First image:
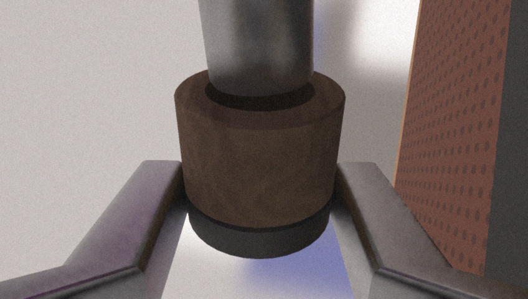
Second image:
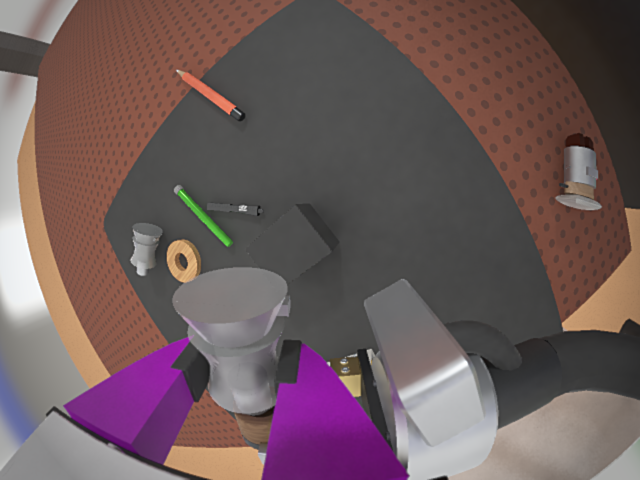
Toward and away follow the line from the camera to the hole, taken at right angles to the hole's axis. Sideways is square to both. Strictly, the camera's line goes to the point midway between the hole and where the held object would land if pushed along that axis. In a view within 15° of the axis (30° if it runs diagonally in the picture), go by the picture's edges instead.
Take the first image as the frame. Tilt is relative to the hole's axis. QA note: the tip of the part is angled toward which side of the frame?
Right
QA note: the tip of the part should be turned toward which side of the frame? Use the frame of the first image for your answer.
Left
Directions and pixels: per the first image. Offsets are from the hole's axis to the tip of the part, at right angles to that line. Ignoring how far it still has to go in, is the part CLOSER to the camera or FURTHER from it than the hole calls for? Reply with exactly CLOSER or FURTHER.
FURTHER
